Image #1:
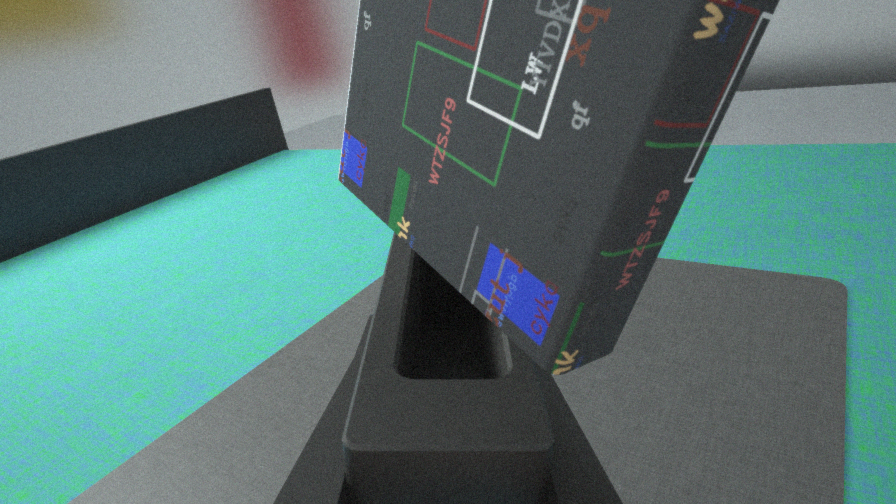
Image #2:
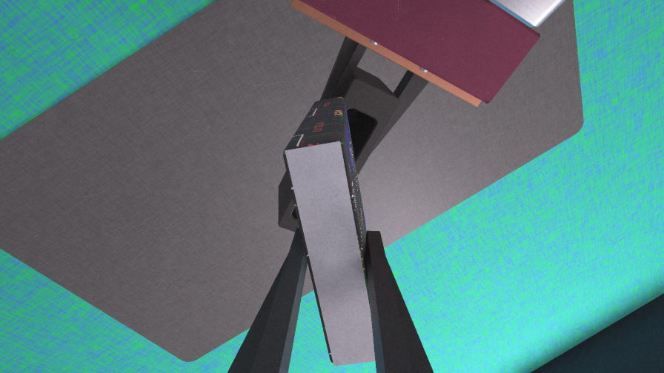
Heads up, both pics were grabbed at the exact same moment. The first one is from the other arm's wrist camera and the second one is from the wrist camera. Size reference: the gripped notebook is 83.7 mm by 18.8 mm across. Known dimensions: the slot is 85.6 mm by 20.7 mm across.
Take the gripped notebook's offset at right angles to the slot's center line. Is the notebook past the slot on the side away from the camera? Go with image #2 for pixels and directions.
No
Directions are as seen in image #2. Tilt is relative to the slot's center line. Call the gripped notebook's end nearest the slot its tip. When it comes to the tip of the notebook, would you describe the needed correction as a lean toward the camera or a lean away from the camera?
Toward
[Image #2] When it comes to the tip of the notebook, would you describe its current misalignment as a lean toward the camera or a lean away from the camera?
Away
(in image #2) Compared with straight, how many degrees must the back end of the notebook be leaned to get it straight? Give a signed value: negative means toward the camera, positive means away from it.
+12°
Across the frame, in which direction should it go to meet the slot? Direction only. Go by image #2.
left
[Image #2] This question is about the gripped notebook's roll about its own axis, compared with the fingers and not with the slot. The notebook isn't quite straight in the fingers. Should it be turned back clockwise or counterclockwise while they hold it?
It should be turned back clockwise, 12 degrees.
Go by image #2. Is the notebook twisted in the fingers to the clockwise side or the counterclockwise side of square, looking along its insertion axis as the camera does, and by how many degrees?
the counterclockwise side, 12 degrees
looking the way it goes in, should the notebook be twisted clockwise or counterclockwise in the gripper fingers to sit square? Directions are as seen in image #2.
clockwise
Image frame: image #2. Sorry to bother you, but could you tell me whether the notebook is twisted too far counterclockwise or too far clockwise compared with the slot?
Counterclockwise
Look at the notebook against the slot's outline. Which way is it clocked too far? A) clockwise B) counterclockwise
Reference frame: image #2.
B
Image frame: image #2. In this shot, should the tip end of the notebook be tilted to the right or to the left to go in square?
It should be tilted to the left.
